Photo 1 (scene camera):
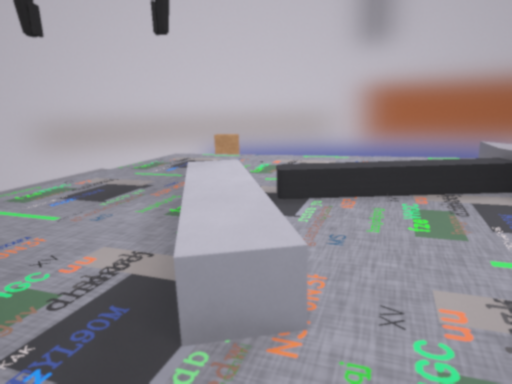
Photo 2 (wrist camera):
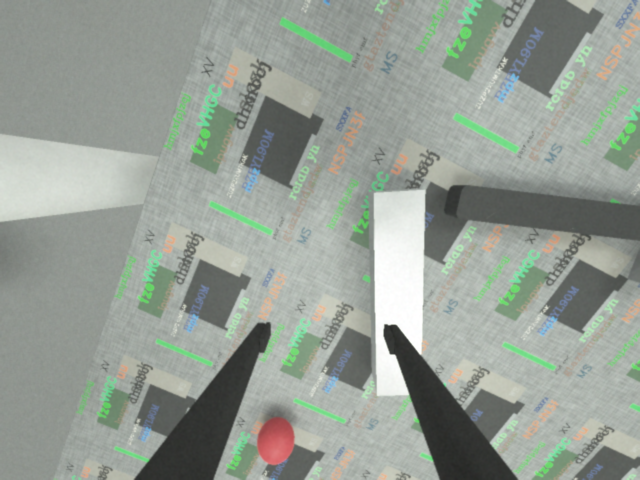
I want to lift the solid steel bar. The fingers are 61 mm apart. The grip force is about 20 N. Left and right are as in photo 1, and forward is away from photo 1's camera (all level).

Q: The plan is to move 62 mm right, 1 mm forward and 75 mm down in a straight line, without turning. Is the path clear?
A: Yes.
